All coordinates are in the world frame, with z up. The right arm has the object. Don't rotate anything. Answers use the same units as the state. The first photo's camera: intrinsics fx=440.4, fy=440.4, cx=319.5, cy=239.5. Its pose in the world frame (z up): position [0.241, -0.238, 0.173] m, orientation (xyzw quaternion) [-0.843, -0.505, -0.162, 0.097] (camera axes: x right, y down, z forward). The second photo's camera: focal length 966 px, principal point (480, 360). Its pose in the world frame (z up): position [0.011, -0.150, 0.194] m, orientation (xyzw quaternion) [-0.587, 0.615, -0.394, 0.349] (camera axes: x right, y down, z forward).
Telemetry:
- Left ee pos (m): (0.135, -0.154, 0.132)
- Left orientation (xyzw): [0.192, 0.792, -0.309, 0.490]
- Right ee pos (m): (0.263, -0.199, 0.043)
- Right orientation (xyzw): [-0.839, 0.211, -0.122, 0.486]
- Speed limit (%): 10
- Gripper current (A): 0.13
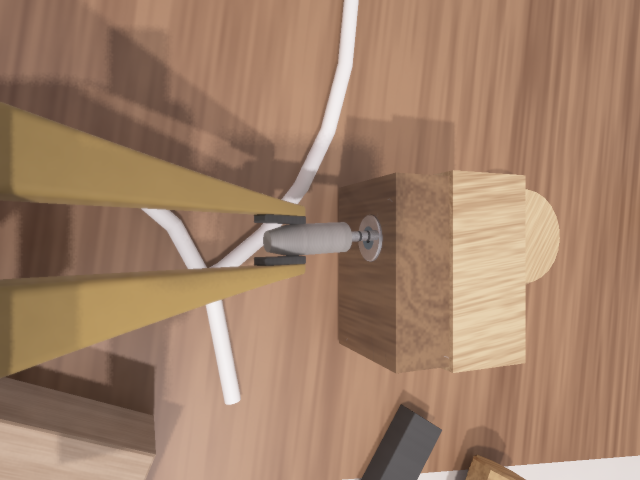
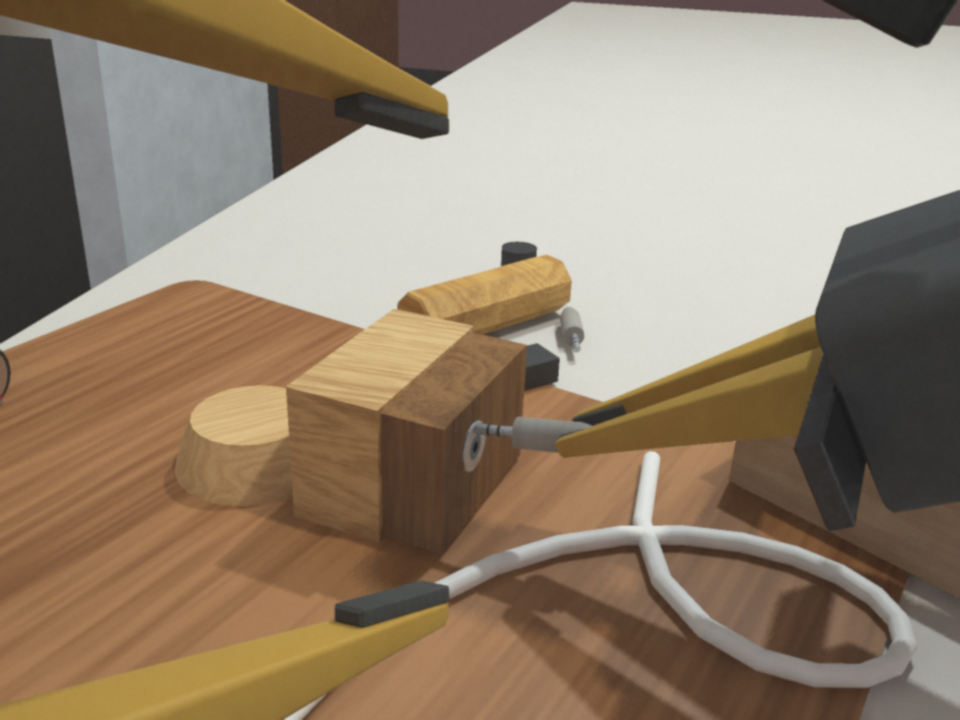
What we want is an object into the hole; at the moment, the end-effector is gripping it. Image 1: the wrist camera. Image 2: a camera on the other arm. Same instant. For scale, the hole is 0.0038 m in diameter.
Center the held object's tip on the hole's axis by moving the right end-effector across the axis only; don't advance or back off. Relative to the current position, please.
(0.001, 0.000, -0.007)
